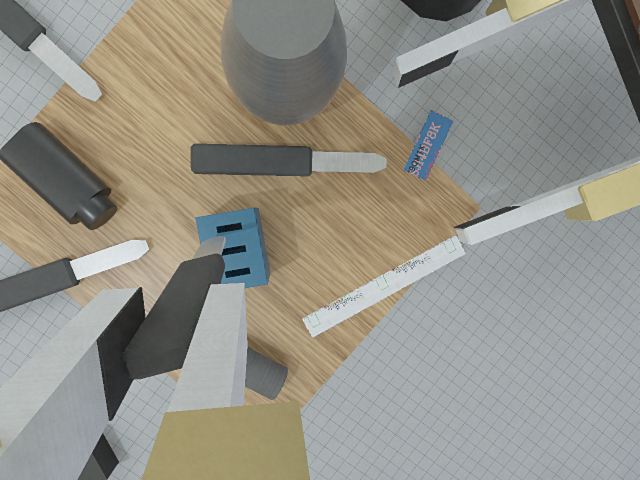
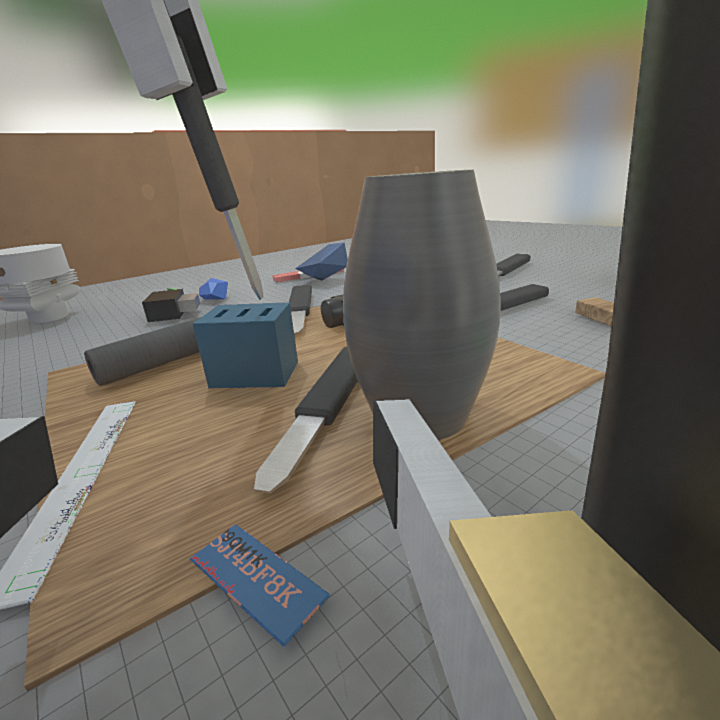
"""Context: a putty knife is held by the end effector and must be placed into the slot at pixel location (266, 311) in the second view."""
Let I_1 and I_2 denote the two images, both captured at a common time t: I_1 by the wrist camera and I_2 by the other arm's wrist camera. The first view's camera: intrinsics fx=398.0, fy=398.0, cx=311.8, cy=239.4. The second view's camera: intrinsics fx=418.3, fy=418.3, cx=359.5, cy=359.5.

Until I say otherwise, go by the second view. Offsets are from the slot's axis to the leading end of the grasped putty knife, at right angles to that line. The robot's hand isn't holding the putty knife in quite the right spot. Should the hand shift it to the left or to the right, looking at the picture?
It should shift it to the right.

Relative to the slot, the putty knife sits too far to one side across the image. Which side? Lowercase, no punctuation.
left

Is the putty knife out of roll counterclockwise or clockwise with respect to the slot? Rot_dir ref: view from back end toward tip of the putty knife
counterclockwise

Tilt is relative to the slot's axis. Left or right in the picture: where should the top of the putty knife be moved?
Right

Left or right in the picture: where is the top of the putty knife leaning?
Left

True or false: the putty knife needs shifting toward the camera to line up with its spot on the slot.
True

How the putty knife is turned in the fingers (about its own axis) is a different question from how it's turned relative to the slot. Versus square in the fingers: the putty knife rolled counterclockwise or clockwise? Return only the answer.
counterclockwise
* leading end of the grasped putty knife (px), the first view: [215, 238]
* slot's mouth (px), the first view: [229, 227]
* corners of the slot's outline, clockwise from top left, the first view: [216, 226], [241, 222], [242, 229], [217, 233]
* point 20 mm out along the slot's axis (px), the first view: [223, 229]
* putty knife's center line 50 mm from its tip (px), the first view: [202, 265]
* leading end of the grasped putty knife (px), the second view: [261, 298]
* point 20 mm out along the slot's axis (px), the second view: [260, 276]
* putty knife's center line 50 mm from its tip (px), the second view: [228, 208]
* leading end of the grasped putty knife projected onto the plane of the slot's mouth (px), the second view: [263, 307]
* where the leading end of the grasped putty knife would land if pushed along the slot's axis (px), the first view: [217, 237]
